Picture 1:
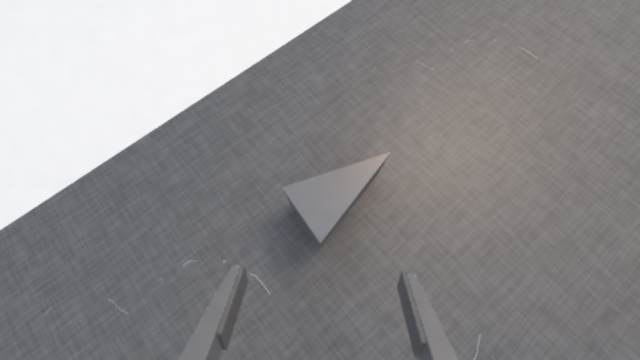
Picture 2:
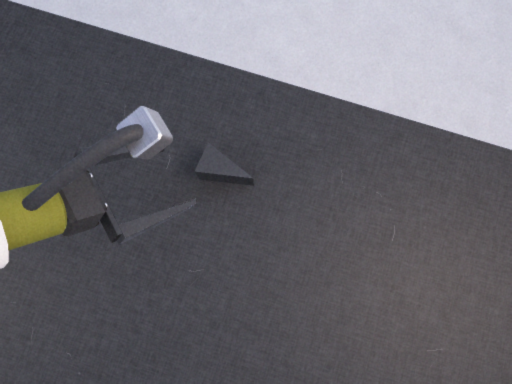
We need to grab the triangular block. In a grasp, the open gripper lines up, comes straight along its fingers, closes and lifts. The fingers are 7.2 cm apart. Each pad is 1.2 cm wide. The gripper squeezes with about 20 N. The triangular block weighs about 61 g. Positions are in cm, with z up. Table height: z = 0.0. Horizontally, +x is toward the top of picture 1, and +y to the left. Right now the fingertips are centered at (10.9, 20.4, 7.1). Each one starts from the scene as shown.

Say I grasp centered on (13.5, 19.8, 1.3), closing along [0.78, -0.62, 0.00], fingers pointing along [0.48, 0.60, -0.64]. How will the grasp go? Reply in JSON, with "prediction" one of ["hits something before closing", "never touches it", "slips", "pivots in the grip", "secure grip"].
{"prediction": "hits something before closing"}

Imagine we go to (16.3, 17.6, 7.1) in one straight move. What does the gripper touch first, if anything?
Nothing

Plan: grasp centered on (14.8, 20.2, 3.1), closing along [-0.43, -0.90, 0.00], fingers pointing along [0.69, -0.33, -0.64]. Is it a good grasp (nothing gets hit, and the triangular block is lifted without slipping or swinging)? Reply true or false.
true
